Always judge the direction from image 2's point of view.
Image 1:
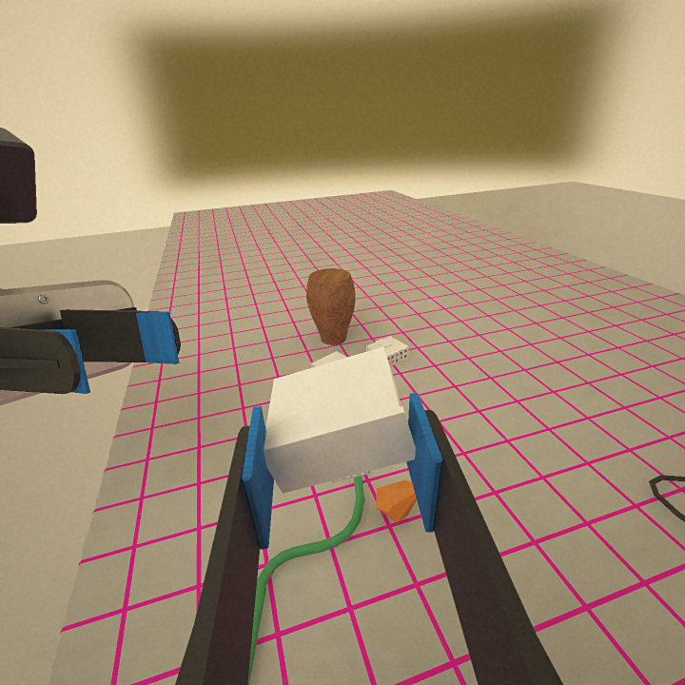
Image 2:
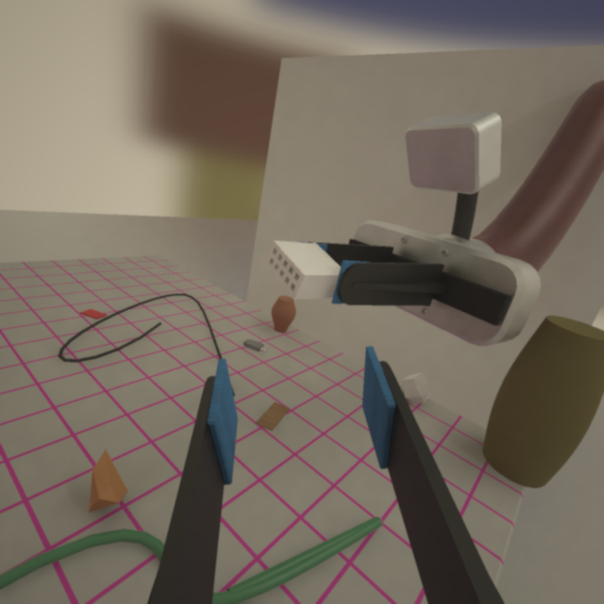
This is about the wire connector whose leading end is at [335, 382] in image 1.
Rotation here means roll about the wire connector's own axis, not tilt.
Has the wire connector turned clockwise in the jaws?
Yes
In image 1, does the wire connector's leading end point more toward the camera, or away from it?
Away
